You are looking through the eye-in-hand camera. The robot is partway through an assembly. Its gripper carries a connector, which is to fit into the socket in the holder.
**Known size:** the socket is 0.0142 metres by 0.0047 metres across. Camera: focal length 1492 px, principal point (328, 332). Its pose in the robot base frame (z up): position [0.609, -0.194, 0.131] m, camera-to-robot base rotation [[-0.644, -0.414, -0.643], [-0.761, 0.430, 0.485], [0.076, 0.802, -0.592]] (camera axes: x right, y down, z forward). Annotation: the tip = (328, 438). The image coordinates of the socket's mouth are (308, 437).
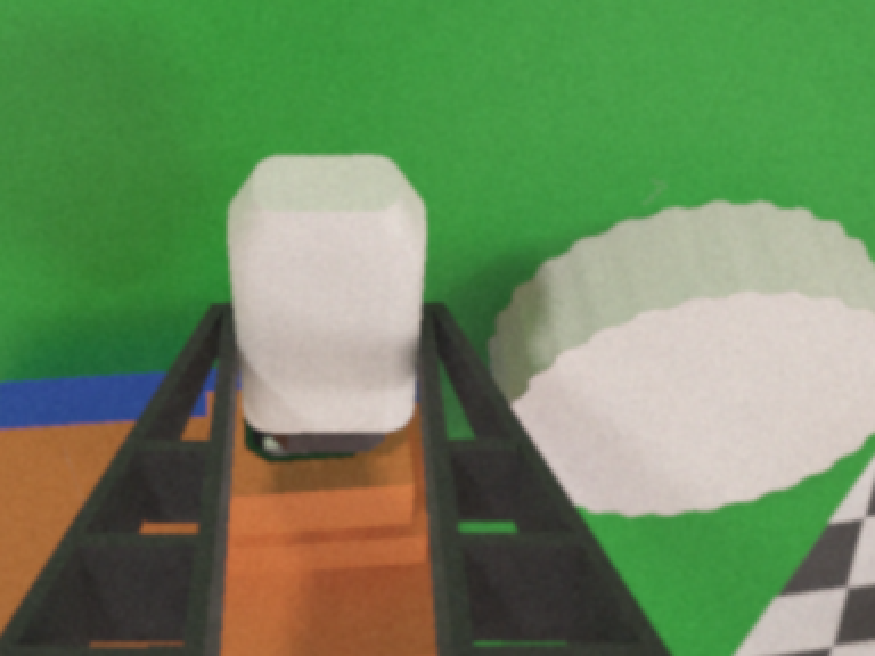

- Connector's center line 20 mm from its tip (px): (327, 343)
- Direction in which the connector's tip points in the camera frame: [0.00, 0.59, 0.81]
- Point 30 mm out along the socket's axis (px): (304, 295)
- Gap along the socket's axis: 6.9 mm
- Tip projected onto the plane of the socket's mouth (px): (328, 466)
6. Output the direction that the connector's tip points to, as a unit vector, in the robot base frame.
[-0.77, 0.64, 0.00]
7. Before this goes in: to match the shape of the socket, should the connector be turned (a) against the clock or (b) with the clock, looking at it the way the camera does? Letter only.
a
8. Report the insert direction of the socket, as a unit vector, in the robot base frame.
[-0.76, 0.64, 0.00]
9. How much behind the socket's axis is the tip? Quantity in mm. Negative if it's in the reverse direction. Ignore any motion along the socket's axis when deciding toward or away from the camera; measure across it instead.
-4.5
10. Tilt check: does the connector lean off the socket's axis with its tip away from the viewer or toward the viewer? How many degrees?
0°
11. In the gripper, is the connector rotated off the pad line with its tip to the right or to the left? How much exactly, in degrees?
0°
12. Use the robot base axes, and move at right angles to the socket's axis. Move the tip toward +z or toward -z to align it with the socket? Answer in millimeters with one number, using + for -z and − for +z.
4.7
